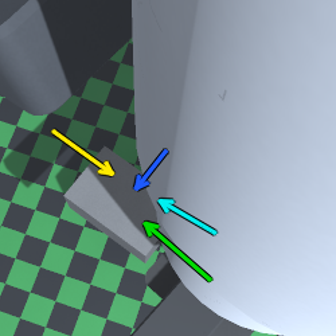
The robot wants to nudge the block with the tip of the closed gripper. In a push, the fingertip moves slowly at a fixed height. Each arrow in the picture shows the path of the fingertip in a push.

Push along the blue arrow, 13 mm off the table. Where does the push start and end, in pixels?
From (165, 151) to (136, 188)

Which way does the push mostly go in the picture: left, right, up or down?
down

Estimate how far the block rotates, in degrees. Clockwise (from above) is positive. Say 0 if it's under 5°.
0
